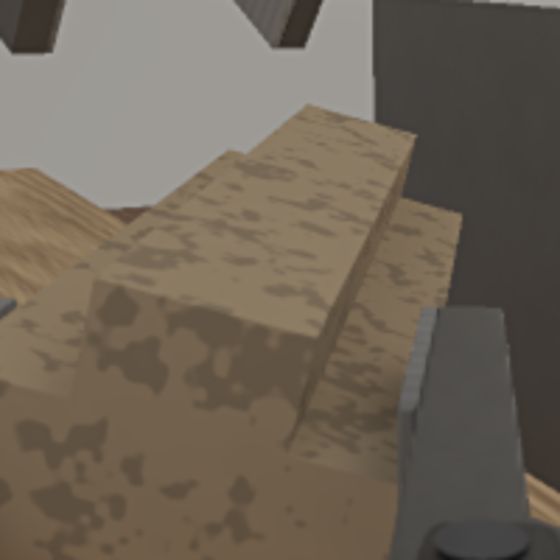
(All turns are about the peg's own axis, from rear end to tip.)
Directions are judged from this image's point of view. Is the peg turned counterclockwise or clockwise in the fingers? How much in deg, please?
clockwise, 15°
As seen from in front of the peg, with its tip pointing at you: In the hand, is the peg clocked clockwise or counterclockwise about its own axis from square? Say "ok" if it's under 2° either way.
counterclockwise
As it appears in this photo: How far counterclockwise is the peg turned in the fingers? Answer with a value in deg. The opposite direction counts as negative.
-15
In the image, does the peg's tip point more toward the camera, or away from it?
away
